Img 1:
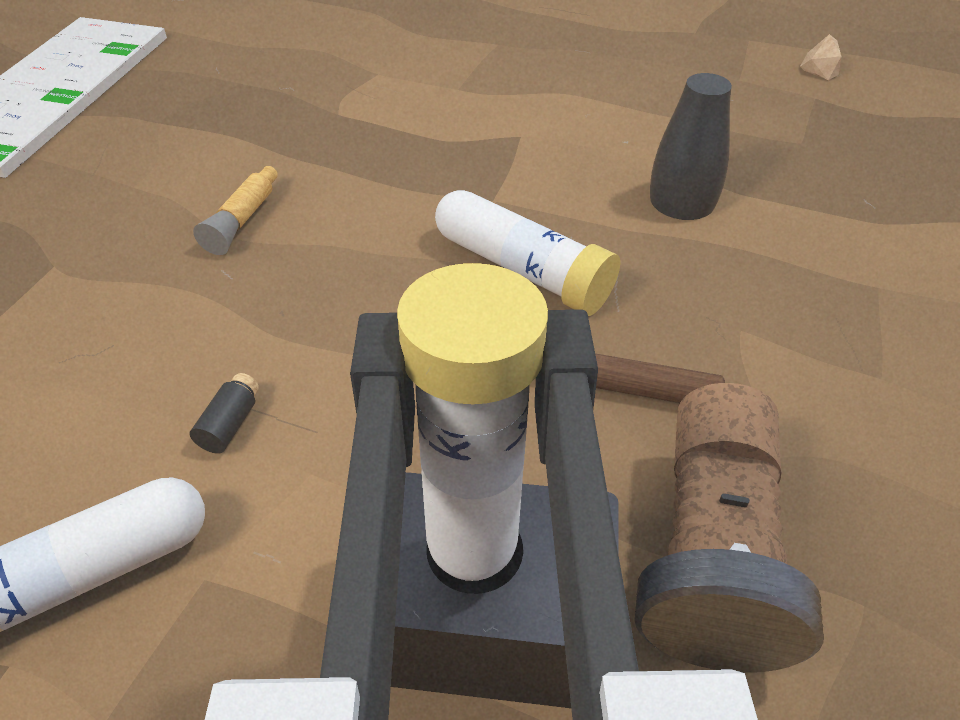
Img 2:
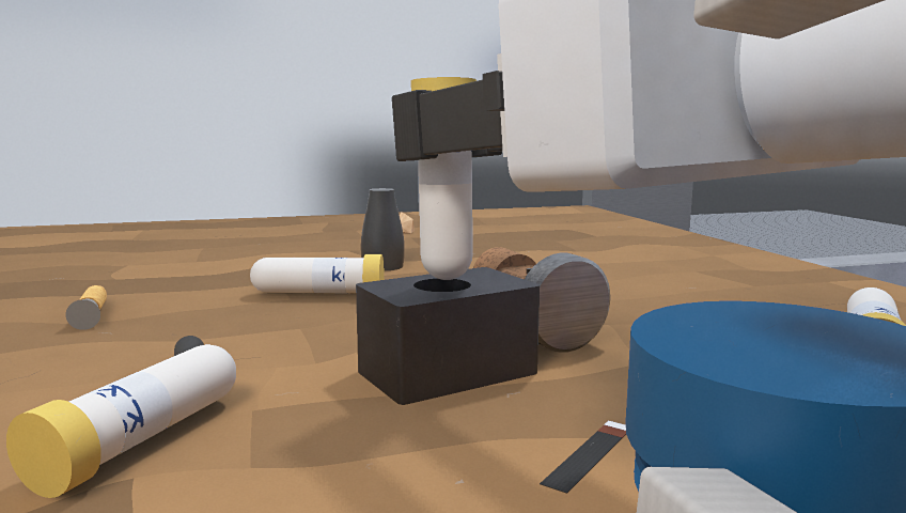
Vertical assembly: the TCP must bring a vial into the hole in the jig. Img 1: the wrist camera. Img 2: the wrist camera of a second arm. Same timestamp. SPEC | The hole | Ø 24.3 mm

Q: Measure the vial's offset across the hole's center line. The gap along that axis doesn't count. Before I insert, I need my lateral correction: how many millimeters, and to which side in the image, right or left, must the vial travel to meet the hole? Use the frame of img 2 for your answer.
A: 2.0 mm, left

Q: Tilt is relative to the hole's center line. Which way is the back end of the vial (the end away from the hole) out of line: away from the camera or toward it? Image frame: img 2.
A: Away from the camera

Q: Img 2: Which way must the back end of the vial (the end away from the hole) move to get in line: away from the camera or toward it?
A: Toward it

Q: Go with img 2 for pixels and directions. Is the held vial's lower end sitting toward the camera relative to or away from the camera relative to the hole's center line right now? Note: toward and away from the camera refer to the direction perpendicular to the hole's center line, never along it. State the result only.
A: Toward

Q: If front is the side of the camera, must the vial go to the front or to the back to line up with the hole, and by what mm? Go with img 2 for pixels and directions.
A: To the back, 3.7 mm.

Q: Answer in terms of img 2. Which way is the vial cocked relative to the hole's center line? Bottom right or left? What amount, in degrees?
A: Right, 1°

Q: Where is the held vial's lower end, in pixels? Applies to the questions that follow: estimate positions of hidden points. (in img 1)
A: x=472, y=557

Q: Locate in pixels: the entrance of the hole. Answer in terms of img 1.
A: x=474, y=548

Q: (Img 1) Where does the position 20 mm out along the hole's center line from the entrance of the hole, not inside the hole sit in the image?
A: x=474, y=505

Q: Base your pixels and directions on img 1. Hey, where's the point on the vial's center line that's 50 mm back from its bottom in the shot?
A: x=472, y=423

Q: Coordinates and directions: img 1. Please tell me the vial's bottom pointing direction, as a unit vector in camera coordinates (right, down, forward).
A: [-0.01, 0.71, 0.71]

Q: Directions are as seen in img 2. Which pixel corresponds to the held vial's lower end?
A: x=447, y=279

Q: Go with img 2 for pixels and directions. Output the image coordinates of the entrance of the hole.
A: x=442, y=284

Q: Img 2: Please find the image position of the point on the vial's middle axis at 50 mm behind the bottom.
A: x=444, y=157

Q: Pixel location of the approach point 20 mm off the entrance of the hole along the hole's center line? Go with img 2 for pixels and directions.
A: x=442, y=238

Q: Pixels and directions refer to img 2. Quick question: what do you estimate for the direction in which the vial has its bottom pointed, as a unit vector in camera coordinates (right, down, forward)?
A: [0.02, 0.99, 0.16]

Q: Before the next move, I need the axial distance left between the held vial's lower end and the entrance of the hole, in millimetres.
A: 3.3 mm

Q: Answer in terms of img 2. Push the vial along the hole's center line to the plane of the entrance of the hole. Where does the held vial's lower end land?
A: x=447, y=286

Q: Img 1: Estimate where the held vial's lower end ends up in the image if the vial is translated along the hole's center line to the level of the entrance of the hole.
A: x=472, y=563
